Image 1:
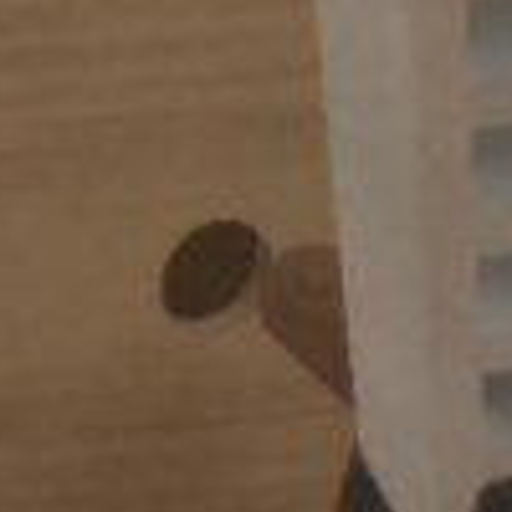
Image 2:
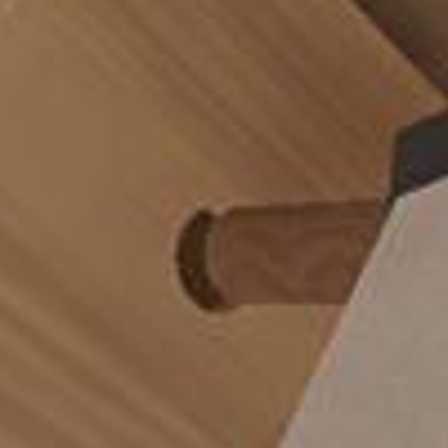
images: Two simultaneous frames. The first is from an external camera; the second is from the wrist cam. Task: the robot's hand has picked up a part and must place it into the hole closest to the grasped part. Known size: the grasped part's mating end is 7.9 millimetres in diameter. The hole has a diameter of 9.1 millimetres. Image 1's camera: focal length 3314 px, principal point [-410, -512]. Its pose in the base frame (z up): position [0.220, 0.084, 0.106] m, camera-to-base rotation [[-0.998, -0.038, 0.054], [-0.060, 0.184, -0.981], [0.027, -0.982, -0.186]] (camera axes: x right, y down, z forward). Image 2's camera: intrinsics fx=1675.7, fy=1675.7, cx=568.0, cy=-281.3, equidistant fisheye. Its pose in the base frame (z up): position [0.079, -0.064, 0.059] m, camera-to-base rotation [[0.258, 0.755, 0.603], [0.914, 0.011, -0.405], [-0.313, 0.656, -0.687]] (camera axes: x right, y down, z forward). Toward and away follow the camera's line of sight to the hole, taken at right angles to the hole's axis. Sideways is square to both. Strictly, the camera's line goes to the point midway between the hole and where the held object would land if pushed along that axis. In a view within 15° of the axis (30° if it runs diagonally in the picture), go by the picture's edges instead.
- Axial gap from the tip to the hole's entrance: 6.7 mm
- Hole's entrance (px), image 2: [218, 260]
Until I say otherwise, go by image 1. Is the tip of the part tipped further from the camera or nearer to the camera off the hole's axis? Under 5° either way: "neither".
neither
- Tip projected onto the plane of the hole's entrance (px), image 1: [259, 251]
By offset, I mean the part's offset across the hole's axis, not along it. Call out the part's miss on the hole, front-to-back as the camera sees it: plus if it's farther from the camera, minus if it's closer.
+1.2 mm
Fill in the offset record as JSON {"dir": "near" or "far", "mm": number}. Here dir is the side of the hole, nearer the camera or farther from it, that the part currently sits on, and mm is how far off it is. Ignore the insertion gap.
{"dir": "far", "mm": 1.2}
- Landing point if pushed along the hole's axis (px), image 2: [183, 255]
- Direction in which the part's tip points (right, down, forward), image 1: [-0.26, -0.19, 0.95]
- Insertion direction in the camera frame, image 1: [-0.26, -0.19, 0.95]
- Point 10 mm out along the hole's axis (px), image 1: [281, 337]
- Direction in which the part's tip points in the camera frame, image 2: [-0.78, 0.23, 0.58]
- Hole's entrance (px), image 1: [217, 278]
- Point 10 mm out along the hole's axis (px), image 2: [299, 259]
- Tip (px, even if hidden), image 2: [237, 255]
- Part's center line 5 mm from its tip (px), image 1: [336, 319]
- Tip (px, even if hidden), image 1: [303, 290]
